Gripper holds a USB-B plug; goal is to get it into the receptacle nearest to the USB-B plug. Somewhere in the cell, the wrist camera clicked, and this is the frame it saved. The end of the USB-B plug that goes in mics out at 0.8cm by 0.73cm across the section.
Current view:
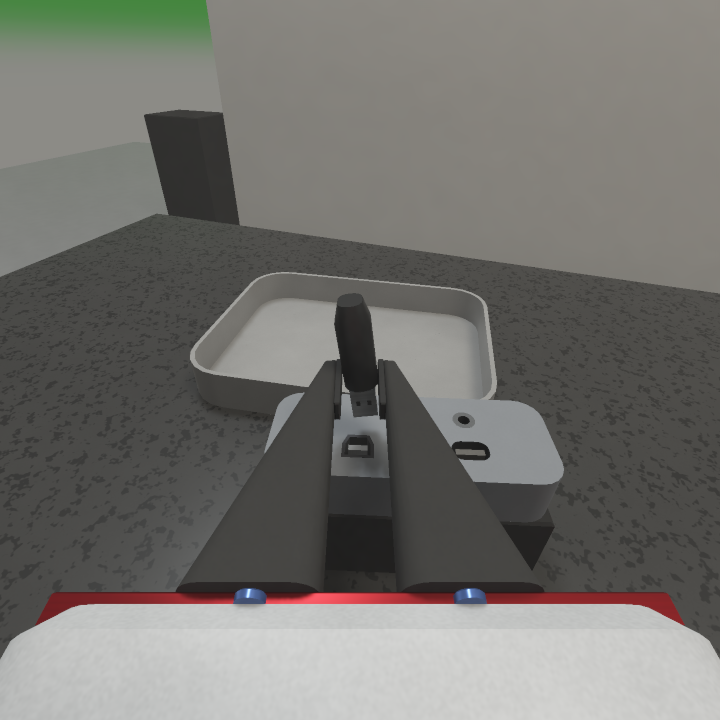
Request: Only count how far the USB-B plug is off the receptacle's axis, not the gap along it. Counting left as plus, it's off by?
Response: -2.2 mm
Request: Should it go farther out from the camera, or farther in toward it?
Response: Farther in toward the camera, 6.8 mm.
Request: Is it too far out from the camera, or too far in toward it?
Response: Too far out from the camera, 6.8 mm.
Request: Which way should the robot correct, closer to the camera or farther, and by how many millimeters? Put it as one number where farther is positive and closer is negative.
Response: -6.8 mm
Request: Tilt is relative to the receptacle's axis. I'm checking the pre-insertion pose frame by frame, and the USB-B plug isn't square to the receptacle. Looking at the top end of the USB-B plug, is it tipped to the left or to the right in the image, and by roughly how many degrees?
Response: To the left, about 8.0°
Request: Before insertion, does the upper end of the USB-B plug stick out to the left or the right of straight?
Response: left
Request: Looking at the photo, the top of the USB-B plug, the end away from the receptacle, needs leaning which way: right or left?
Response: right
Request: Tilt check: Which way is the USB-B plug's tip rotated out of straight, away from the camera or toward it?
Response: The tip is rotated 2.6° toward the camera.
